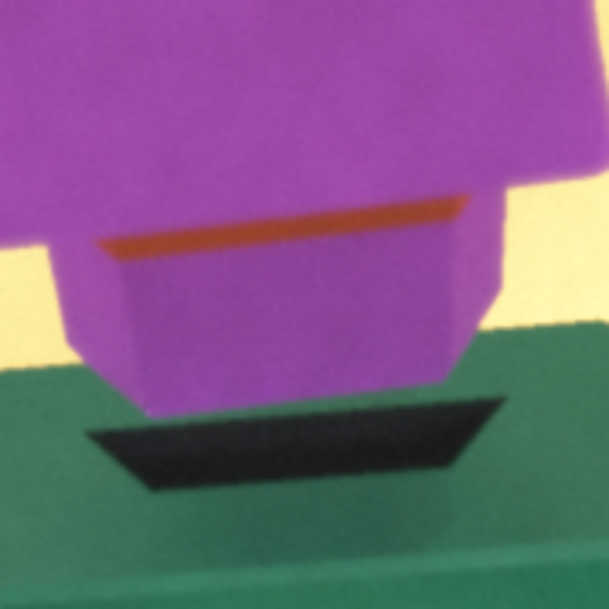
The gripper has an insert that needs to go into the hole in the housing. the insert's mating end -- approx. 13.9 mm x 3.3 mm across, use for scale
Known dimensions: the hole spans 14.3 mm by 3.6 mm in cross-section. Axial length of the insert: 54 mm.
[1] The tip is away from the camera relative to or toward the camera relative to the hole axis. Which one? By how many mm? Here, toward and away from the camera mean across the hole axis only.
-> Toward, 0.1 mm
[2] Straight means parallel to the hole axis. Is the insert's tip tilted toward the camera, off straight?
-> No.
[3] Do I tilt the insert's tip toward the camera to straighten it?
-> Yes.
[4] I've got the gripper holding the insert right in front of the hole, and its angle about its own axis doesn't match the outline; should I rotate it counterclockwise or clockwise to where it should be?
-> Rotate it 4° clockwise.
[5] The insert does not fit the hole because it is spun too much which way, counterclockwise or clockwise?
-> counterclockwise
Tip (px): (292, 366)
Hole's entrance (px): (297, 446)
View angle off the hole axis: 53 degrees
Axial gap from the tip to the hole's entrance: 3.1 mm
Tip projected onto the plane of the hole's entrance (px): (298, 447)
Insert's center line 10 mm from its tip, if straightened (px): (267, 49)
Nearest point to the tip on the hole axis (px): (291, 365)
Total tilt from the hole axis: 6 degrees
